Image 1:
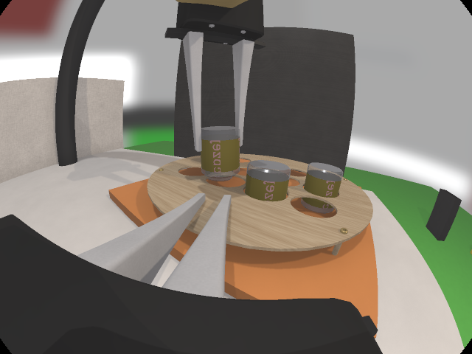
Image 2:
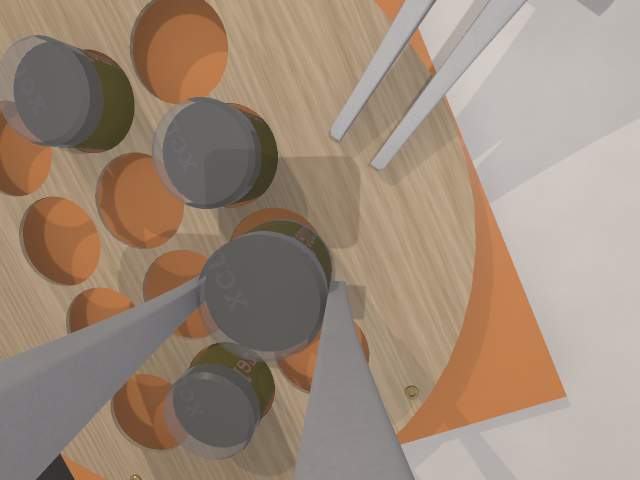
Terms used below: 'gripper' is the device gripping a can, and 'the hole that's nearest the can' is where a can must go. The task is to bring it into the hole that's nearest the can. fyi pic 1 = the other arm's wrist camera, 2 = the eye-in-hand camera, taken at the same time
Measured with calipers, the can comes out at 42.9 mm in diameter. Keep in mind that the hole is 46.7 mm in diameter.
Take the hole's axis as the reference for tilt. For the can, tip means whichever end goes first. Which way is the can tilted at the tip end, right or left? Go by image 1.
Right

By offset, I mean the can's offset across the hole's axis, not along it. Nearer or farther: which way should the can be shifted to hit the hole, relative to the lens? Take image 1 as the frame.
Farther

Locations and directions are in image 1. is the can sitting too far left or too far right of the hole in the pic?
too far left

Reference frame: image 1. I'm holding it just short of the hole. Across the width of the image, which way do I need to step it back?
To the right.

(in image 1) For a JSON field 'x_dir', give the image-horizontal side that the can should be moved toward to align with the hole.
right

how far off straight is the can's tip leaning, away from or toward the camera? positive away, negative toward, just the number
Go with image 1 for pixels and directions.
+4°

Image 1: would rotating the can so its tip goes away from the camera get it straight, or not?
no
